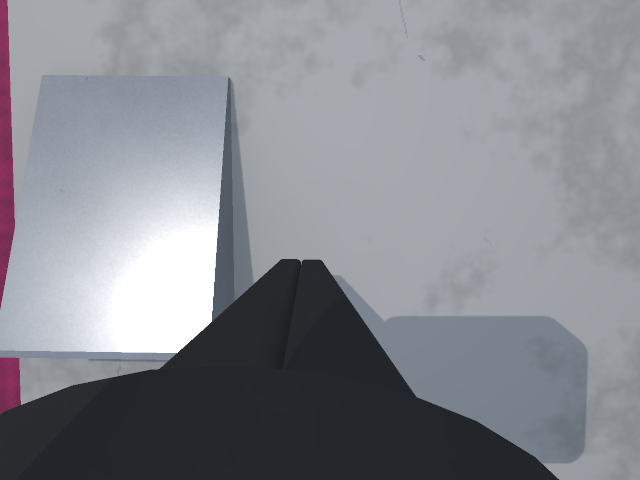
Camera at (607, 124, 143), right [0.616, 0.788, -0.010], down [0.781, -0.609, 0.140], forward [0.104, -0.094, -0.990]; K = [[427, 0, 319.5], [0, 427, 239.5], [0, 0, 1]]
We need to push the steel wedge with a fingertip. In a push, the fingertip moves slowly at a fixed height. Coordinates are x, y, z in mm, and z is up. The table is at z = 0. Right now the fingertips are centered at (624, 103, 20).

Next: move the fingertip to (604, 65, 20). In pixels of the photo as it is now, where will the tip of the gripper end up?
(160, 294)

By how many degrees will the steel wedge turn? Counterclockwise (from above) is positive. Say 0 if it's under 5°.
-23

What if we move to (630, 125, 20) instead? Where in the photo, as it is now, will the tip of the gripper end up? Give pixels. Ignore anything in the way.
(374, 242)

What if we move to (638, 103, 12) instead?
(331, 300)
